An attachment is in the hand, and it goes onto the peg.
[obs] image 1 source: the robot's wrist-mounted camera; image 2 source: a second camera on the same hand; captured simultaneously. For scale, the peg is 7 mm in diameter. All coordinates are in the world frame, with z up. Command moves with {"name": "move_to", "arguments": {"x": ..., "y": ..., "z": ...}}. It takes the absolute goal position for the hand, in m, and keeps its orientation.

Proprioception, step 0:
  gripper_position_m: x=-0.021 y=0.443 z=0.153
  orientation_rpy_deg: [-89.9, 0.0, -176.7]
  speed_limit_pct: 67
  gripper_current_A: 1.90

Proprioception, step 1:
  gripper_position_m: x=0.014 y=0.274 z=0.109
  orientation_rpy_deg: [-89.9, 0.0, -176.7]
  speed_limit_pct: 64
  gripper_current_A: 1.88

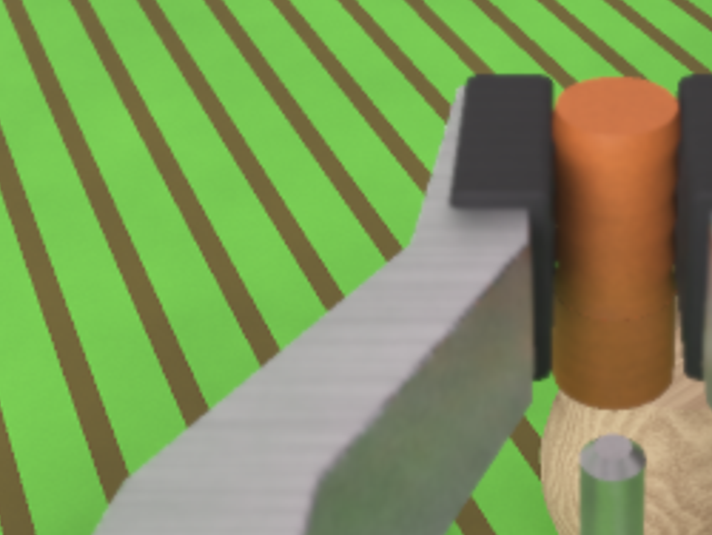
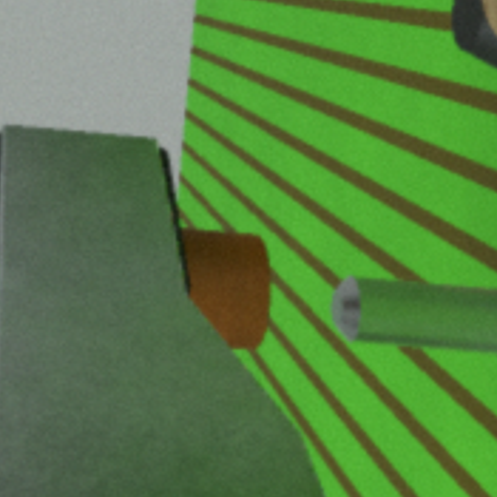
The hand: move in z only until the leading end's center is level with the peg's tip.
{"name": "move_to", "arguments": {"x": 0.014, "y": 0.274, "z": 0.100}}
